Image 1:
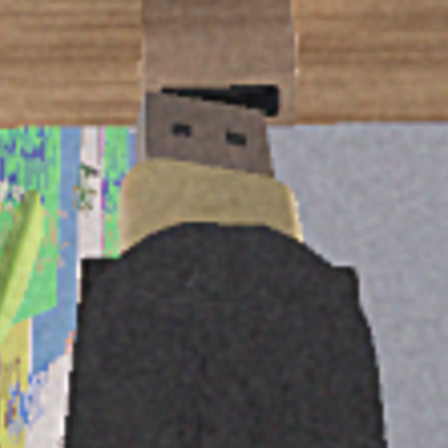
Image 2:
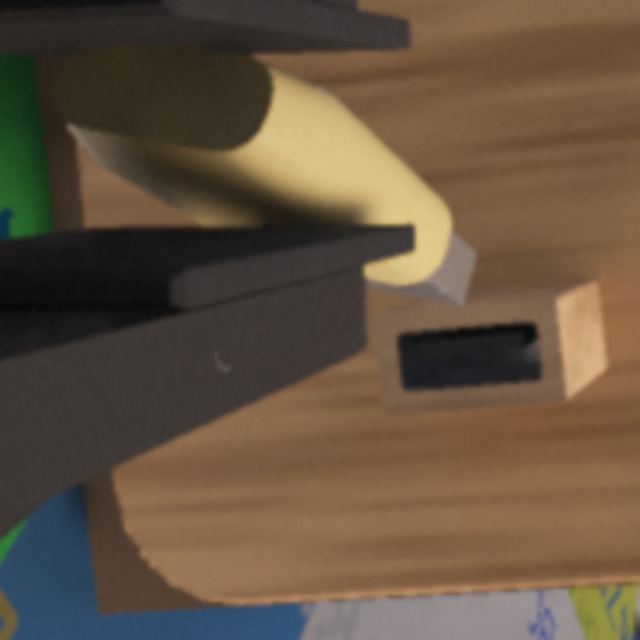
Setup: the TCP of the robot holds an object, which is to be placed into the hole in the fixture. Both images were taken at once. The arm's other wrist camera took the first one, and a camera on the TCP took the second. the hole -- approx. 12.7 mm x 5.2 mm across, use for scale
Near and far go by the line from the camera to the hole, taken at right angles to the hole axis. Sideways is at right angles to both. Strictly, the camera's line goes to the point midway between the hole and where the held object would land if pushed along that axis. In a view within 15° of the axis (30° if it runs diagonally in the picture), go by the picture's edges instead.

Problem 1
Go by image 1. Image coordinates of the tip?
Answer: (199, 118)

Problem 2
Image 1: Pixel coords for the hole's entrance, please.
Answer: (219, 101)

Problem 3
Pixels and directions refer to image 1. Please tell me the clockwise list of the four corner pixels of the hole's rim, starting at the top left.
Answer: (158, 86), (279, 85), (279, 116), (160, 117)

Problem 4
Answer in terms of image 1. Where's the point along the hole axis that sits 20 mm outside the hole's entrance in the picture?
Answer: (219, 277)

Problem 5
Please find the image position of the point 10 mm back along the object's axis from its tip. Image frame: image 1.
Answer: (205, 183)

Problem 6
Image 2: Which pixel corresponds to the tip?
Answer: (400, 266)

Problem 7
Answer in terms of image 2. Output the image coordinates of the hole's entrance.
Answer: (469, 356)

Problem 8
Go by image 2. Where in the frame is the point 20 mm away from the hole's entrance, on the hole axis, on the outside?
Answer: (378, 403)

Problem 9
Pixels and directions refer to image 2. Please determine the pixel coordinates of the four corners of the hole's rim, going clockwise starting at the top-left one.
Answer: (395, 332), (537, 320), (543, 381), (402, 392)

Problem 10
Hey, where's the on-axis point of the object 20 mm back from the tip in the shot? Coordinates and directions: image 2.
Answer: (303, 194)

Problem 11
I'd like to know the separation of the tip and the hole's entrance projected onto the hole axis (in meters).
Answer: 0.0087

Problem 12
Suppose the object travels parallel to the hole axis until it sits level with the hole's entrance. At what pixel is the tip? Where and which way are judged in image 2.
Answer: (438, 255)

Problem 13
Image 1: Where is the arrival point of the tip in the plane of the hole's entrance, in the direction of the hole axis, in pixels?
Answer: (200, 47)

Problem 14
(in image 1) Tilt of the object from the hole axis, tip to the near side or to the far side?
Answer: Far side

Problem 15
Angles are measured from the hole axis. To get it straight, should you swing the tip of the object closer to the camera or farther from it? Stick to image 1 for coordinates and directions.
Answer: closer

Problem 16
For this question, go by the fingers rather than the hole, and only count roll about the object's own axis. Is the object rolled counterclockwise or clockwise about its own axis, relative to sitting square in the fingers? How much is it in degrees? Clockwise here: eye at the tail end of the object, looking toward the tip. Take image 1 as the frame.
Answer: 11 deg clockwise

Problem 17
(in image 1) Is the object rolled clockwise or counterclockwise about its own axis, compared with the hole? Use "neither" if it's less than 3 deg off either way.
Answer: Clockwise

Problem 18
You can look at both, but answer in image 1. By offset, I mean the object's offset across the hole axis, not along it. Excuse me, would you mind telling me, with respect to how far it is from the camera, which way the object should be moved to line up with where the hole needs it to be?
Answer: Farther from the camera

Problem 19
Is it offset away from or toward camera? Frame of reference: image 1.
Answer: Toward

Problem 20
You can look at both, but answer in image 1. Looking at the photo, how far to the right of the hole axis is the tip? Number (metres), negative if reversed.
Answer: -0.0020

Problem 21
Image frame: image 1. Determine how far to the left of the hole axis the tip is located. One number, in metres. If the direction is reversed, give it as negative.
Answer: 0.0020
